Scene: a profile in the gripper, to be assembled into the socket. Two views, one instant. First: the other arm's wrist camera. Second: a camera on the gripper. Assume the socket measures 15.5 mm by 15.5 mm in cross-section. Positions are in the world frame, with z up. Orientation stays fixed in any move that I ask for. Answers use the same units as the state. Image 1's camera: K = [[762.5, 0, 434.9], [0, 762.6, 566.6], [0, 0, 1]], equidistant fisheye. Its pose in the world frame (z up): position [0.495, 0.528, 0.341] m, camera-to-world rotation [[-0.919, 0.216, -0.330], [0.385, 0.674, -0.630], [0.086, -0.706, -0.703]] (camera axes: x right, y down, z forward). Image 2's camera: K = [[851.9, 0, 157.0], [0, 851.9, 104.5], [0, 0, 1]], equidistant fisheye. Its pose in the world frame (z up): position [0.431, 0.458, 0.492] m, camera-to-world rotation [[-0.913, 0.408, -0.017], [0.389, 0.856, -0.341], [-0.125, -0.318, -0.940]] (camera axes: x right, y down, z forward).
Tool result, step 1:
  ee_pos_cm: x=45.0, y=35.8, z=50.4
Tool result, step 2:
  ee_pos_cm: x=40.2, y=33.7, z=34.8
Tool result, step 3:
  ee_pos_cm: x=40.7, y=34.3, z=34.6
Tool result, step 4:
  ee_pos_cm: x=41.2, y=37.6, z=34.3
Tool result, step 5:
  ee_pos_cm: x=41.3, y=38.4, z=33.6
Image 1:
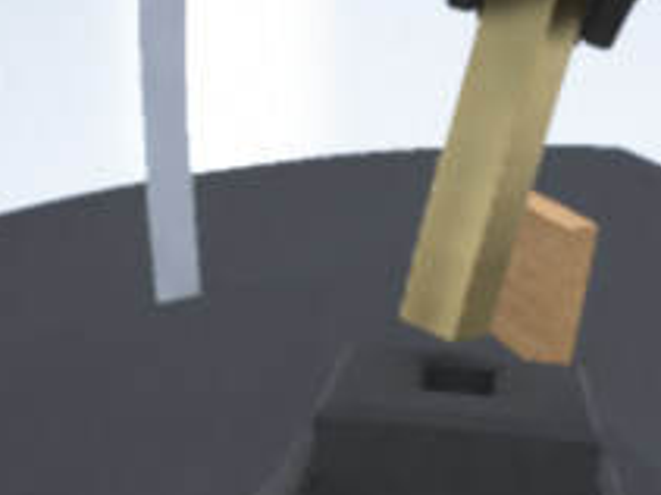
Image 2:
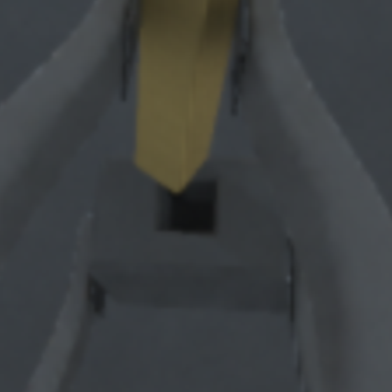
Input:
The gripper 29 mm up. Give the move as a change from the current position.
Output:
x=0.0, y=0.0, z=2.9
